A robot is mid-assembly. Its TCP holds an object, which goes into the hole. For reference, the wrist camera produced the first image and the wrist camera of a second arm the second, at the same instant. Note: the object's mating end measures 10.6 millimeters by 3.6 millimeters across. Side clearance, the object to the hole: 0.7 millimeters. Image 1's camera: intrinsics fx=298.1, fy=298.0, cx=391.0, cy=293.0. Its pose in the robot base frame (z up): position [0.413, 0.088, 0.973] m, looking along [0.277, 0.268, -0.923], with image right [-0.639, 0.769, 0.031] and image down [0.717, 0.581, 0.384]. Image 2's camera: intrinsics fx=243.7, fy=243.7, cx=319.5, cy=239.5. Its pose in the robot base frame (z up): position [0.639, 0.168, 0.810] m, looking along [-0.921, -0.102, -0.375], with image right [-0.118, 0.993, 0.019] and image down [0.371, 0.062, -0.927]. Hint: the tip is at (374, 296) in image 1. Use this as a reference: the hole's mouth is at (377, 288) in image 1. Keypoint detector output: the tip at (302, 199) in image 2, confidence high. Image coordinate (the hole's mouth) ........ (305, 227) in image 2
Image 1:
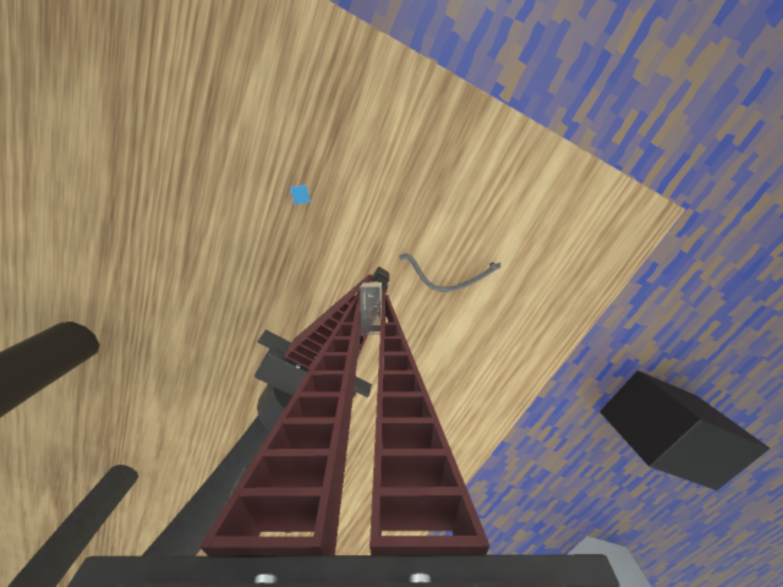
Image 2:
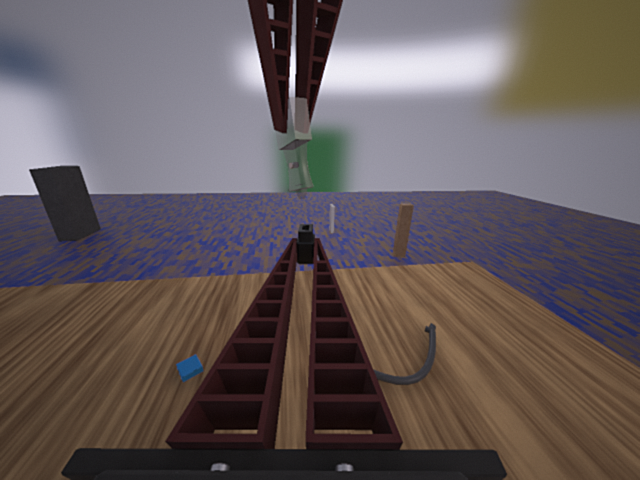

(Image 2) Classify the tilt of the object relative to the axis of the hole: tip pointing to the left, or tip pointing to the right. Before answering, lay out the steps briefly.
Tip at (302, 199)
50 mm back along its center line: (290, 119)
If it were straight, that would be at (299, 114)
The difference has a component of 9.5 px to the left
At about 1.66 px/mm, that's 9.5 / 1.66 = 5.7 mm
Its tail end leans asin(5.7 / 50) = 7° that way, so its tip points to the right
Final answer: right
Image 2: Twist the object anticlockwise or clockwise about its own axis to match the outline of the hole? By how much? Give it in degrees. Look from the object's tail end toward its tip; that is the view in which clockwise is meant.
clockwise, 33 degrees
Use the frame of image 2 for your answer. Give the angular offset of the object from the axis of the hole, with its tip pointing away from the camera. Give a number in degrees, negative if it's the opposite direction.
-13
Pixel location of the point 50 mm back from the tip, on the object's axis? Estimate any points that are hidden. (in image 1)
(371, 308)
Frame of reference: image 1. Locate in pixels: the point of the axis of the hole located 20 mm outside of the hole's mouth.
(376, 297)
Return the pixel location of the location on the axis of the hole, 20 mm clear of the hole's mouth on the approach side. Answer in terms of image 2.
(304, 199)
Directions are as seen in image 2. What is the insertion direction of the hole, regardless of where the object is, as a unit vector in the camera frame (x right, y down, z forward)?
[0.00, 0.93, 0.38]
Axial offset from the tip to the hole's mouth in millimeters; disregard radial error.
20.0 mm
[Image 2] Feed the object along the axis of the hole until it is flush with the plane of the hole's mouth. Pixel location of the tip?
(303, 227)
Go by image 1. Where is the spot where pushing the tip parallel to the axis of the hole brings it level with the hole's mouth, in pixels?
(375, 286)
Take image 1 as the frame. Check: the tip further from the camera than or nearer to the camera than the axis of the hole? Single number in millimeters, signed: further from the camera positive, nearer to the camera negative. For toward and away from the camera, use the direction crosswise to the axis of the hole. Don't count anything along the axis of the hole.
-0.9
